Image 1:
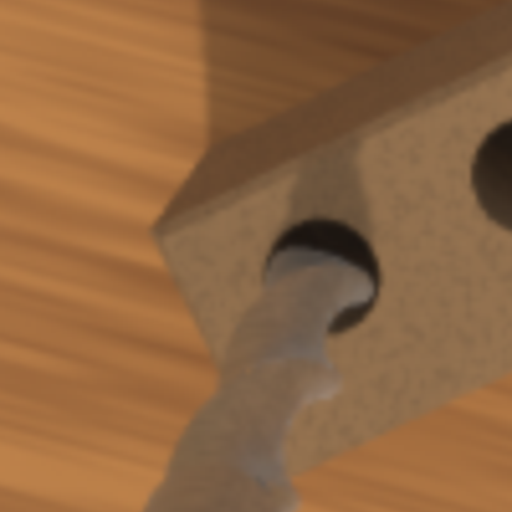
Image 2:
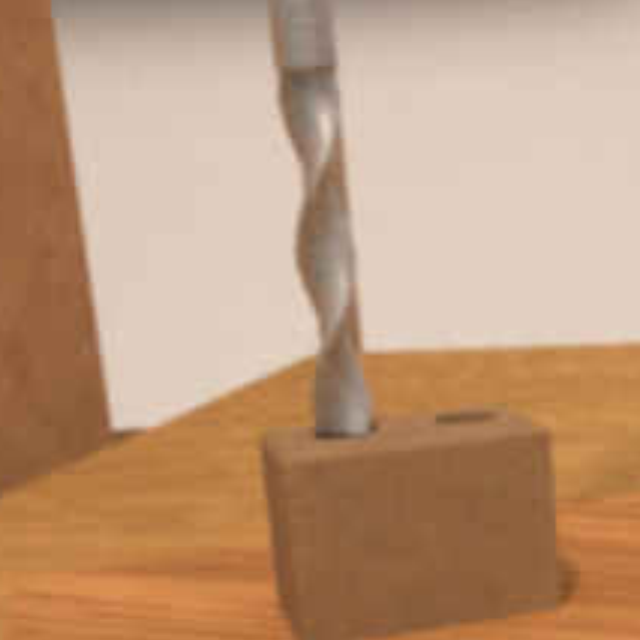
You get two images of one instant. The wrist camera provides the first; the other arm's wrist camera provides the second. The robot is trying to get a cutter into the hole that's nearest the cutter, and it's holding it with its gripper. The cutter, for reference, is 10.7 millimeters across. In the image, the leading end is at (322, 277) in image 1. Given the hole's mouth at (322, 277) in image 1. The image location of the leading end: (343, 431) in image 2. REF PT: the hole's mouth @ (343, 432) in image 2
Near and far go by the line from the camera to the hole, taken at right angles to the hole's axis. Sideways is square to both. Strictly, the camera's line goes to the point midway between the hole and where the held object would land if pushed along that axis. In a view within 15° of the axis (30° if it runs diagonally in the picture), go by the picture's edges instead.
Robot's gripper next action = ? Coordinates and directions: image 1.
It's lined up and straight, so slide it straight in.
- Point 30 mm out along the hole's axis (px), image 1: (278, 379)
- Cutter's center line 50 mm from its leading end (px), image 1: (241, 467)
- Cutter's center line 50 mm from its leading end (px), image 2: (314, 148)
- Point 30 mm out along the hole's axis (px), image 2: (327, 266)
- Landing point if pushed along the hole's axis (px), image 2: (343, 432)
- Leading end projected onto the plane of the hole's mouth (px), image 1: (322, 276)

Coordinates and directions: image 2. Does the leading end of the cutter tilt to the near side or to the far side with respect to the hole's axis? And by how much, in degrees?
0°
